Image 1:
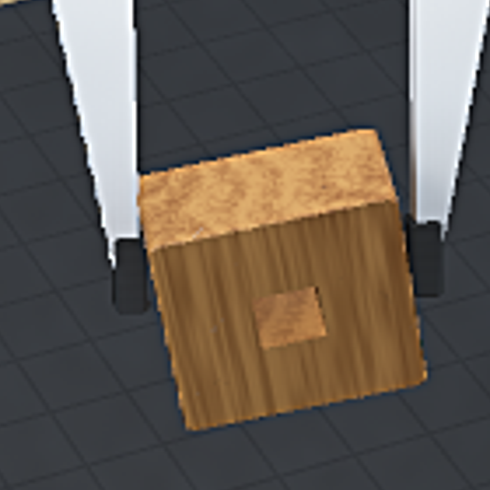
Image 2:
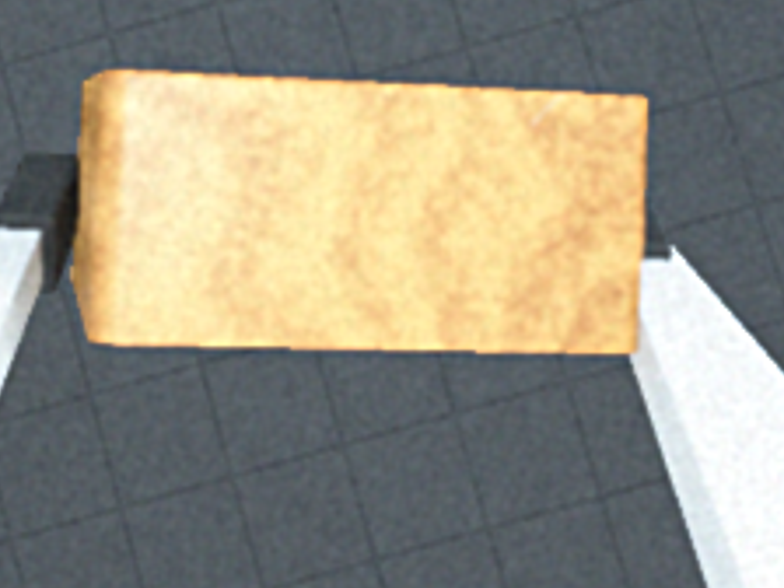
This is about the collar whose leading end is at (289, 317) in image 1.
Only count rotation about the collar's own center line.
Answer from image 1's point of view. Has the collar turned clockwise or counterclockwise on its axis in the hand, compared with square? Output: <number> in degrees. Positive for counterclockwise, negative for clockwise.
11

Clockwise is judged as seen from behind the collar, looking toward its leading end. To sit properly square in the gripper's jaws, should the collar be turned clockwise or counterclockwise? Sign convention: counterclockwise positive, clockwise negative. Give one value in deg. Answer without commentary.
11

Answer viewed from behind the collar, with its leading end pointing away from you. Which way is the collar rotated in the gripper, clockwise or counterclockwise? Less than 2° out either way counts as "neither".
Clockwise

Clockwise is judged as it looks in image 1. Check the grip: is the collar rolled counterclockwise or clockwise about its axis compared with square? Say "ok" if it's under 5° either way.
Counterclockwise
